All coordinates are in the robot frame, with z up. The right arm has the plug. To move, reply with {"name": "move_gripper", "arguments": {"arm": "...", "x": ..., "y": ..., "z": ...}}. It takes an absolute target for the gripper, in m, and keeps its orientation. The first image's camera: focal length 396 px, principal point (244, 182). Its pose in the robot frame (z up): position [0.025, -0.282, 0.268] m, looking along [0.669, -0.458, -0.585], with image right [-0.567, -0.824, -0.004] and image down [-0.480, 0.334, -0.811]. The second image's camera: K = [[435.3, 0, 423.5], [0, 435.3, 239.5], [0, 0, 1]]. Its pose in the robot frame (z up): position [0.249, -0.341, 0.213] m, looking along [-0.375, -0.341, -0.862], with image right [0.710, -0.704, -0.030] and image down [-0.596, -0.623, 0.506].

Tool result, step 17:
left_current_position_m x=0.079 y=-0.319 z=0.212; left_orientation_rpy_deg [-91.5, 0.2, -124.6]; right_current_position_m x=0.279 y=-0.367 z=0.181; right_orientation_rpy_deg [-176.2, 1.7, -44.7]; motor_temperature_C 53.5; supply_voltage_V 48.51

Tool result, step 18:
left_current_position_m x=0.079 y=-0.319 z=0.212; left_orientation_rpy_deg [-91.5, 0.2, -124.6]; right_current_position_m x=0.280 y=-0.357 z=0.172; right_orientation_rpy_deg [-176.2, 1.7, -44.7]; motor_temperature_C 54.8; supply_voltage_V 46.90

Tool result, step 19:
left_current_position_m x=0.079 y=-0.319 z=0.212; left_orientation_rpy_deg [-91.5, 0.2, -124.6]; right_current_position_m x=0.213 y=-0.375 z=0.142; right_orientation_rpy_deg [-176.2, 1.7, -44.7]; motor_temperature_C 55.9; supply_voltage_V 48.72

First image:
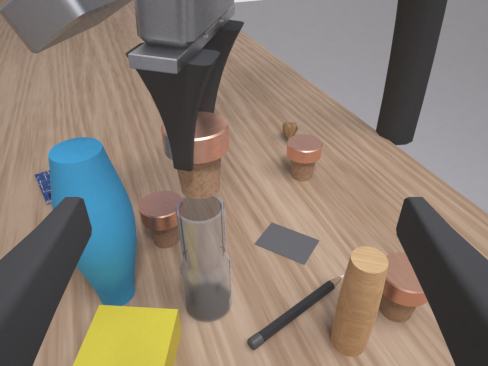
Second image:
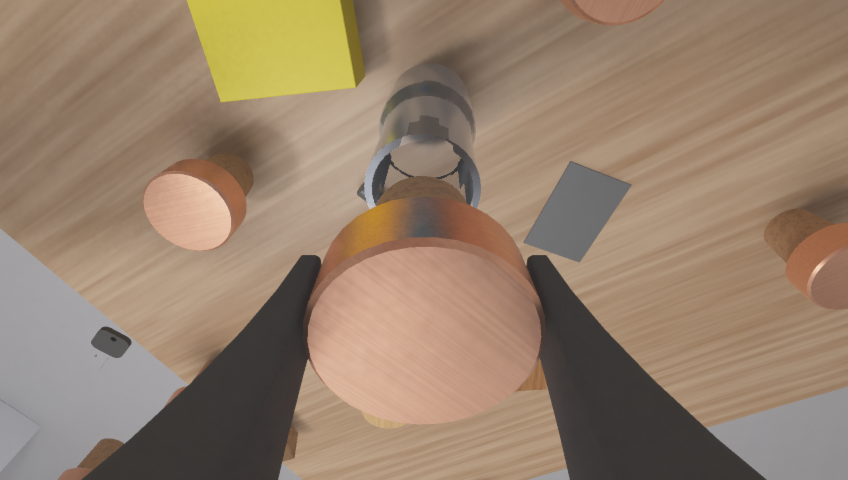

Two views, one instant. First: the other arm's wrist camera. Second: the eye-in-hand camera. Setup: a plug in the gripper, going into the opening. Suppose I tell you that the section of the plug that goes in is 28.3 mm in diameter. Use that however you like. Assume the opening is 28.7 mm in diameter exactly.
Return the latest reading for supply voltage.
48.72 V
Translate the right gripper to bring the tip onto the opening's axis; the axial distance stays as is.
{"name": "move_gripper", "arguments": {"arm": "right", "x": 0.214, "y": -0.374, "z": 0.142}}
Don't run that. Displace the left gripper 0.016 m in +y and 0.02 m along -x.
{"name": "move_gripper", "arguments": {"arm": "left", "x": 0.059, "y": -0.303, "z": 0.212}}
